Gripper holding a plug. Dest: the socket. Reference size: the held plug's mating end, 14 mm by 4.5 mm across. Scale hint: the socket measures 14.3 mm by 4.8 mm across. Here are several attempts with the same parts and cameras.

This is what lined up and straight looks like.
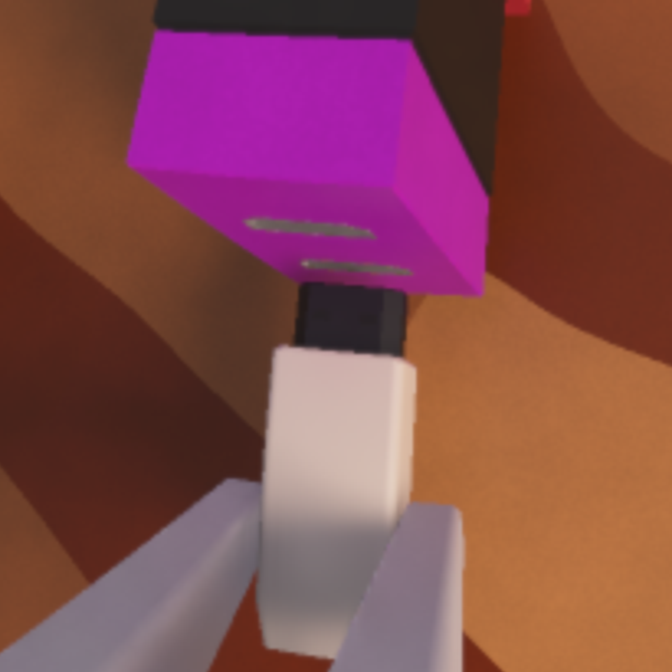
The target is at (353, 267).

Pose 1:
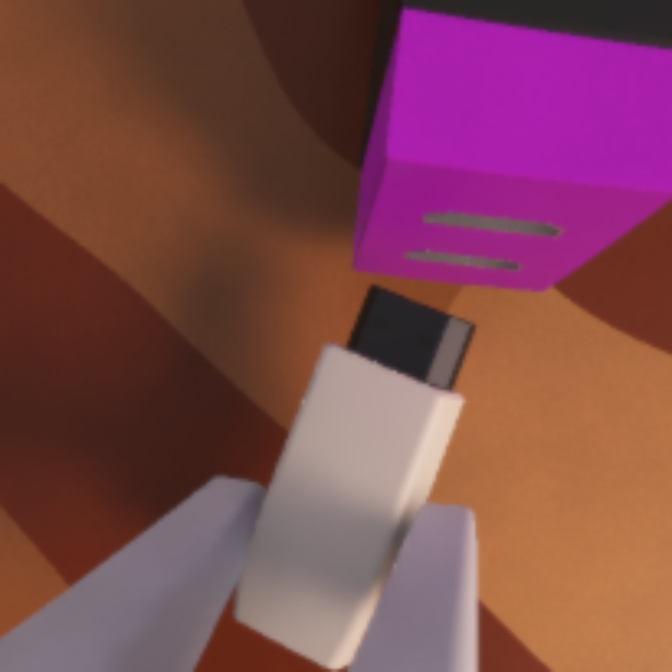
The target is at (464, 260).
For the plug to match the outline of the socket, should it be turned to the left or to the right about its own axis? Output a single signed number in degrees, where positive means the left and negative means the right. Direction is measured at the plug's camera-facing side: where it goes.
-25
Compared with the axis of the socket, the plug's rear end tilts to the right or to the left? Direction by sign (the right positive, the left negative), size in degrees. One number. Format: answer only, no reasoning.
-17
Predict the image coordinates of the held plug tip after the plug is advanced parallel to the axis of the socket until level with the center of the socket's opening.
(424, 256)

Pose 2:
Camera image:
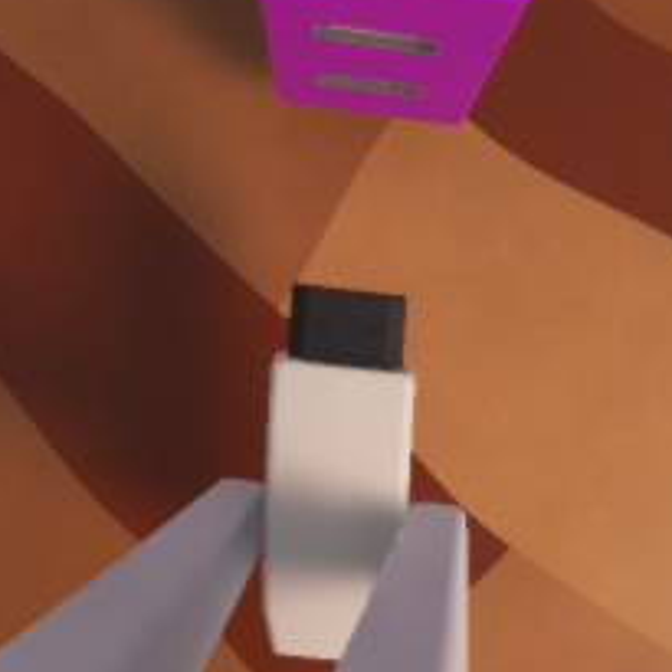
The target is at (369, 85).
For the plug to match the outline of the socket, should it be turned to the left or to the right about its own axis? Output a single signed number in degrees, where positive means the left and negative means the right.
-2
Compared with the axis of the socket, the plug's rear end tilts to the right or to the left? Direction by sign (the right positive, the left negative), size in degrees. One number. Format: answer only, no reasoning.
0
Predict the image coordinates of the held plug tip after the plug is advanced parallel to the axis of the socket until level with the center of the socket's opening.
(373, 73)

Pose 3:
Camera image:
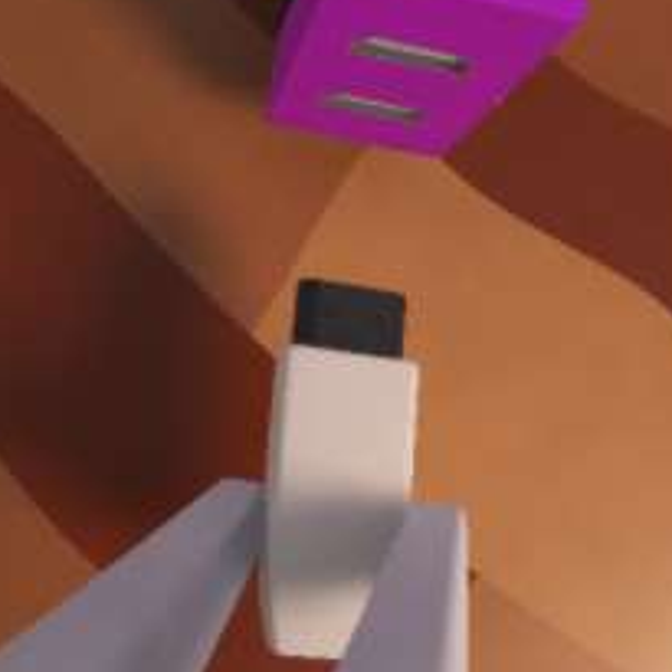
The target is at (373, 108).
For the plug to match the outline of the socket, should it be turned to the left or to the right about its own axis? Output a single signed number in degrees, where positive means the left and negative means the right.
0
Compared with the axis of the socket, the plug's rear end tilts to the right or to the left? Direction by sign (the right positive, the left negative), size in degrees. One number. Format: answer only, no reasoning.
0
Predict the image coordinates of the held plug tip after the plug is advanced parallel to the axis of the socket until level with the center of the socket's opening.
(373, 108)

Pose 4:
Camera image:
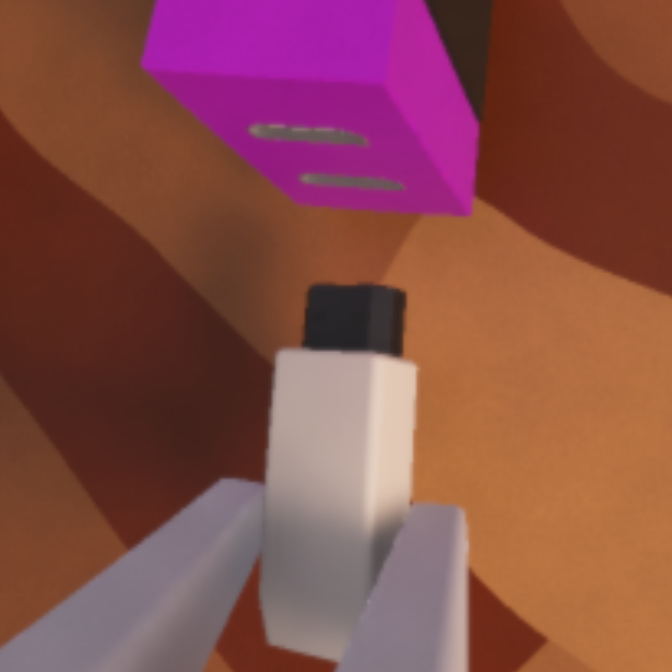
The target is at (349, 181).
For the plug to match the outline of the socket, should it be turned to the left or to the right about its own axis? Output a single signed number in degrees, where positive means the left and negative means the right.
-21
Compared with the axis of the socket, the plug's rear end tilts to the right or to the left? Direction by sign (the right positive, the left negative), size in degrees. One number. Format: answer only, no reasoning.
0
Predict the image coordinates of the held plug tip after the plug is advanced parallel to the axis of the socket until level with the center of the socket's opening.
(364, 174)

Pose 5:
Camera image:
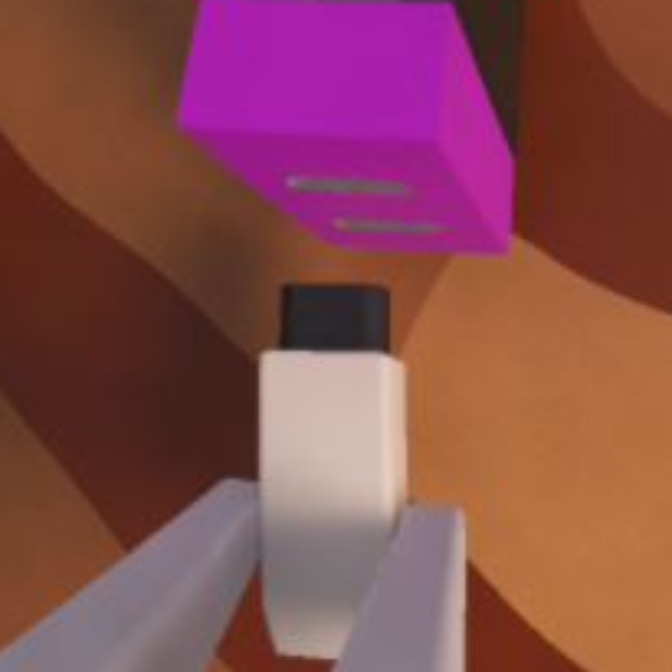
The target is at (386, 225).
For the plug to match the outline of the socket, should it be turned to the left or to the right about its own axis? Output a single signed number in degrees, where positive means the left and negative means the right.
0
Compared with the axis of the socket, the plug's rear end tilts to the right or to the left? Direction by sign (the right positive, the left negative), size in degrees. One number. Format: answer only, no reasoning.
4
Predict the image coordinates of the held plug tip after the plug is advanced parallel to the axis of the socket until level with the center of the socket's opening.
(340, 216)

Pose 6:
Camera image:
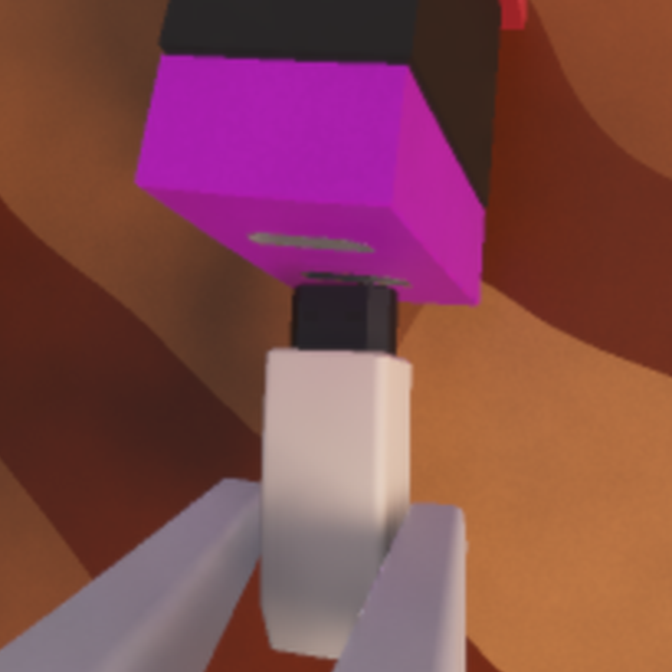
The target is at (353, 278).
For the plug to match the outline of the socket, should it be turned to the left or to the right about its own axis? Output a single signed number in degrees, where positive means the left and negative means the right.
-11
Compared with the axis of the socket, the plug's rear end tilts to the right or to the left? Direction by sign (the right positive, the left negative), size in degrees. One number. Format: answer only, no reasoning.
2
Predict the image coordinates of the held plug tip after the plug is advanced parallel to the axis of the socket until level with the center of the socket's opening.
(343, 271)

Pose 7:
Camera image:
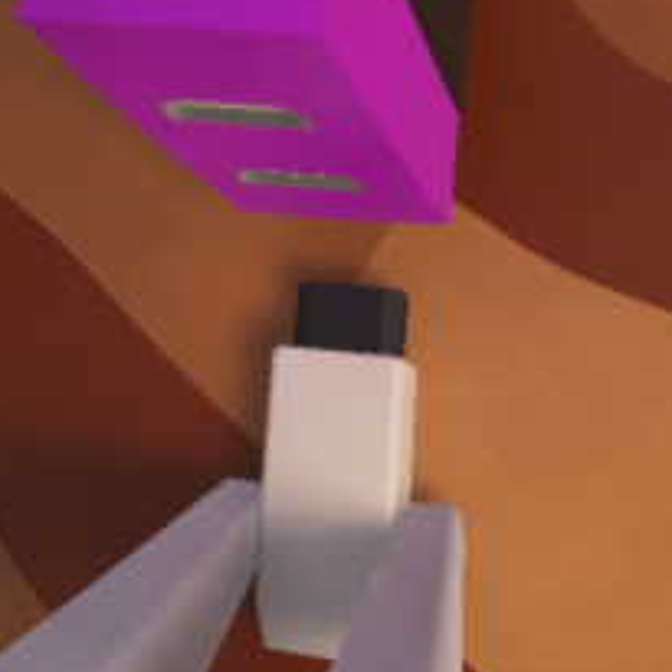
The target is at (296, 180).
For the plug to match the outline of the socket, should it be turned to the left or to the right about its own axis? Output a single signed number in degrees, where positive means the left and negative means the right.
0
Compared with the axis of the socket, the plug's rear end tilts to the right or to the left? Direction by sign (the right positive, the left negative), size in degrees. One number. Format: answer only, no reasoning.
0
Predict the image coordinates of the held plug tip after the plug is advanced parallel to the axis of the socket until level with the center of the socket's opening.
(357, 230)
